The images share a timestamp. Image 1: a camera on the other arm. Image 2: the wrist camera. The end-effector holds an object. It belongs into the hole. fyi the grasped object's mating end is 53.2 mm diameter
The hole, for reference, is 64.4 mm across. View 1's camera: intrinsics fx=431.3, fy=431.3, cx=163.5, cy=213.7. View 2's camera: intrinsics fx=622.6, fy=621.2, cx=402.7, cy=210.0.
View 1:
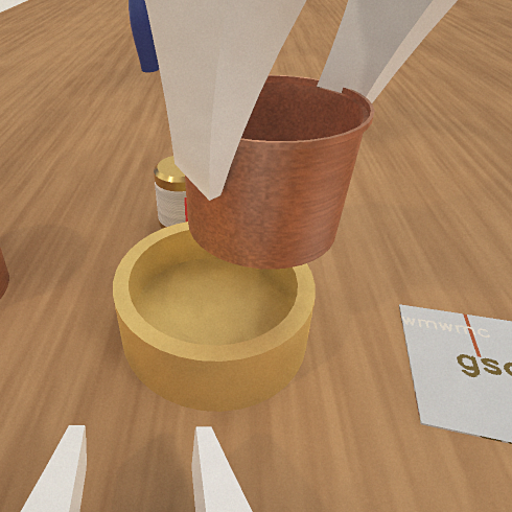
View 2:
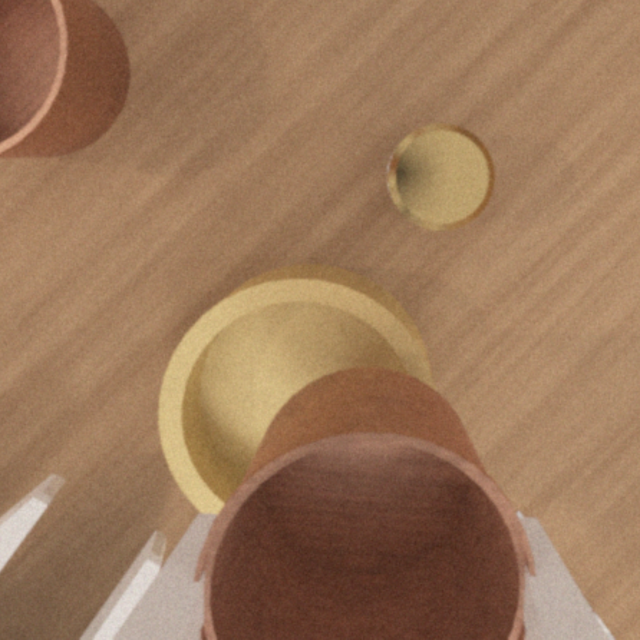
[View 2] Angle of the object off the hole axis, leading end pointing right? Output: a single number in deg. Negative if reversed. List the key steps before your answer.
Leading end at (366, 473)
30 mm back along its center line: (366, 546)
If it were straight, that would be at (362, 546)
The difference has a component of 4.3 px right
At about 5.07 px/mm, that's 4.3 / 5.07 = 0.8 mm
Its tail end leans asin(0.8 / 30) = 2° that way, so its leading end points left
Answer: -2
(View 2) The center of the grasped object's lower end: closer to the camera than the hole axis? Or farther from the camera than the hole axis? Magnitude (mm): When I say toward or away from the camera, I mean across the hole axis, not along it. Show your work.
View 2: leading end at (366, 473), hole at (299, 416)
View 1: leading end at (259, 221), hole at (211, 277)
Let g be the gap along the axis, d the offset away from view 2's camera, and s the offset to the right in view 2
s ≈ 19.7 mm
In view 2 it looks 7.9 mm out along the axis: 0.39 g + 0.91 d - 0.13 s = 7.9
In view 1 it looks 20.4 mm out along the axis: 0.73 g - 0.59 d + 0.35 s = 20.4
Solving: g = 20.6 mm, d = 2.6 mm
Answer: Farther, 2.6 mm
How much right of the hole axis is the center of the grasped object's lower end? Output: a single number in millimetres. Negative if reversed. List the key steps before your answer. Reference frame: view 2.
Leading end at (366, 473), hole at (299, 416)
Gap along the axis ≈ 20.5 mm
Pushed straight in, it lands at (367, 437)
Its miss has a component of 71.2 px right
Scale that way ≈ 3.62 px/mm
Offset = 71.2 / 3.62 = 19.7 mm
Answer: 19.7
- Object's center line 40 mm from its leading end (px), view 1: (269, 118)
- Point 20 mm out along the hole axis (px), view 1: (210, 236)
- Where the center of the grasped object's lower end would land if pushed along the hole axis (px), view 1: (257, 263)
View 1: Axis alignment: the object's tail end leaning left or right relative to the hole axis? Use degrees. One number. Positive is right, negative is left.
1
